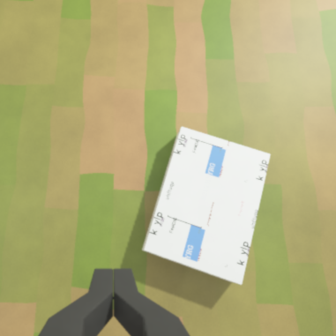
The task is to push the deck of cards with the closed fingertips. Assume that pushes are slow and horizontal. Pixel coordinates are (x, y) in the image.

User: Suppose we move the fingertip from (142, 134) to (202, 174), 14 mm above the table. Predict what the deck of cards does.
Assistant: It slides, and turns clockwise by about 20° (seen from above).
